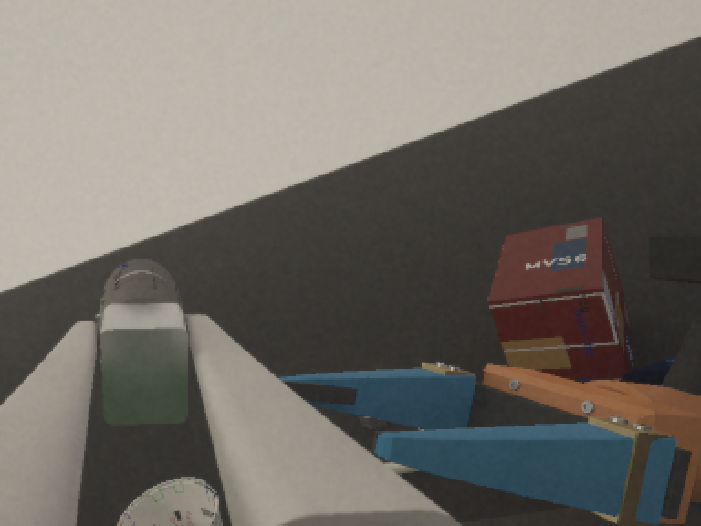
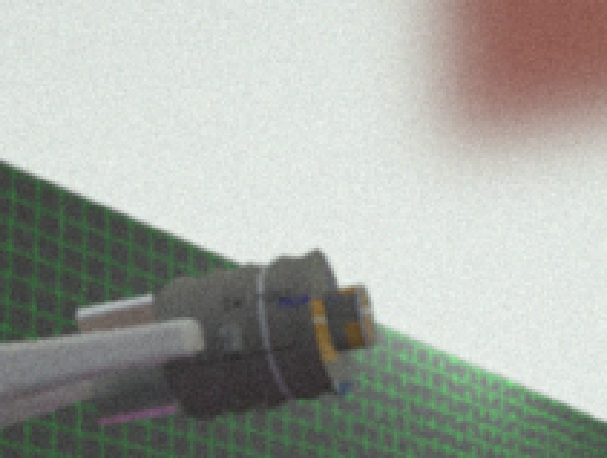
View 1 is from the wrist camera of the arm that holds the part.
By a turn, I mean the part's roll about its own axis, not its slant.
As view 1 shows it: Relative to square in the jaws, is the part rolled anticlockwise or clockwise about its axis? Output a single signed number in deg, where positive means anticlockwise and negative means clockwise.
-2
